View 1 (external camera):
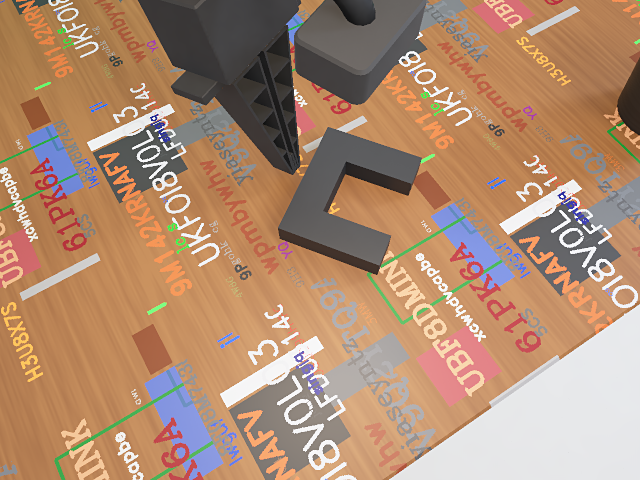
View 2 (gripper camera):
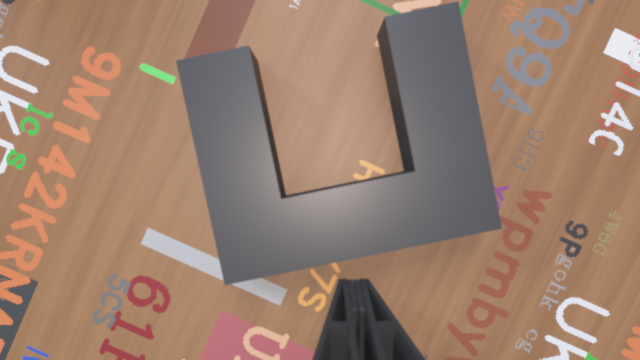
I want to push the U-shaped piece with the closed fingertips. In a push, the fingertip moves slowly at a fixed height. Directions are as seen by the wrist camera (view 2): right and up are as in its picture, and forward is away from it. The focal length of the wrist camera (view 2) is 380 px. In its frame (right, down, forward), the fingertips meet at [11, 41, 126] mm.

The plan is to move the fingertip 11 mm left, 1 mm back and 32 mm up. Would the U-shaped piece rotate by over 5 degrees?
Yes
